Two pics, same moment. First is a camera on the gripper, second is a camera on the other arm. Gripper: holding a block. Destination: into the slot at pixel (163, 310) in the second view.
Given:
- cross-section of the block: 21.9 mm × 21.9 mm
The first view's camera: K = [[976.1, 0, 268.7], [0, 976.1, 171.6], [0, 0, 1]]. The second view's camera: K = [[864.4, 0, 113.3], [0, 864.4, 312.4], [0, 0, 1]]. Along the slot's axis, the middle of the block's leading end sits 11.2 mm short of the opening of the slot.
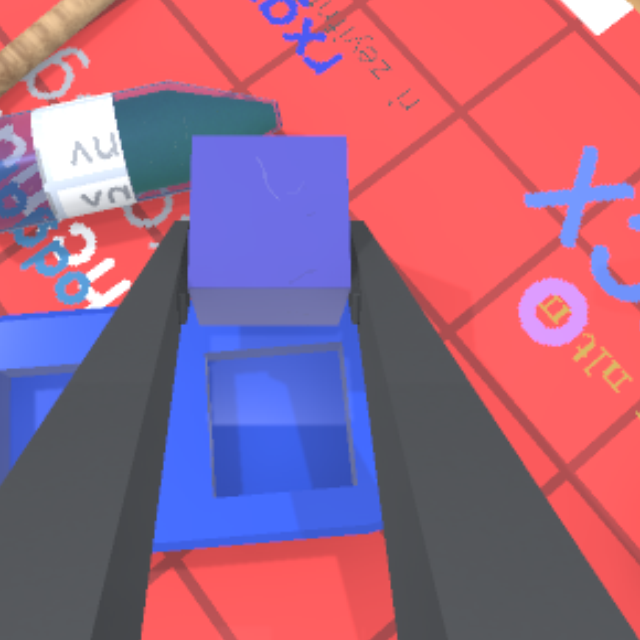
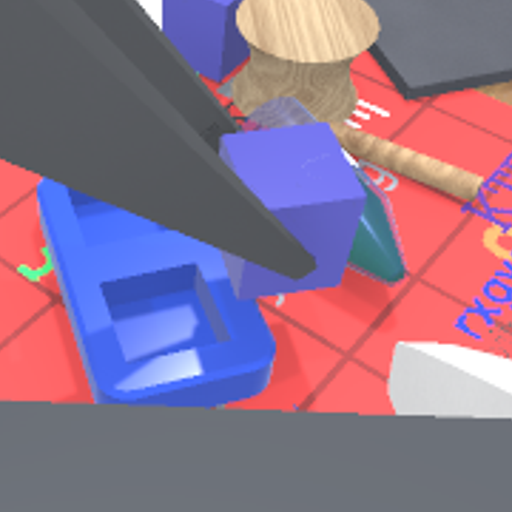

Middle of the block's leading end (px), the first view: [268, 258]
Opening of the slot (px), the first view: [279, 417]
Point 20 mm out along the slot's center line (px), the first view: [280, 403]
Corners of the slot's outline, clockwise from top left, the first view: [204, 352], [342, 341], [357, 485], [213, 498]
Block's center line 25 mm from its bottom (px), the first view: [269, 210]
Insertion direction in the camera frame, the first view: [0.00, 0.34, 0.94]
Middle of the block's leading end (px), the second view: [273, 254]
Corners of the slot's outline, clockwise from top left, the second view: [98, 283], [196, 262], [231, 340], [126, 364]
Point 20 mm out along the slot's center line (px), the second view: [166, 248]
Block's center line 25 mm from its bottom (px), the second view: [291, 166]
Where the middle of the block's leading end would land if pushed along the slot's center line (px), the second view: [266, 288]
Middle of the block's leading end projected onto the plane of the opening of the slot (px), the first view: [268, 275]
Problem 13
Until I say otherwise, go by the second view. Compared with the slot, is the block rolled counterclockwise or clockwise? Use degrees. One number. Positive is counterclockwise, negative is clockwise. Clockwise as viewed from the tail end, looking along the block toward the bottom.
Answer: -5
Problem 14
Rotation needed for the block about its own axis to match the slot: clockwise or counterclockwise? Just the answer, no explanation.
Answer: Counterclockwise
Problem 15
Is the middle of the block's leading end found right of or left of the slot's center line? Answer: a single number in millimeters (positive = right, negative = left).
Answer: 22
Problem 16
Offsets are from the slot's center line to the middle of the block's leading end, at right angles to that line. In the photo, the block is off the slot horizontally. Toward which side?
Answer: The right side
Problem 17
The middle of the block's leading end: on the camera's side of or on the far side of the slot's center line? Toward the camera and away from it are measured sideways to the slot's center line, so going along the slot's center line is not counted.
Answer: Far side
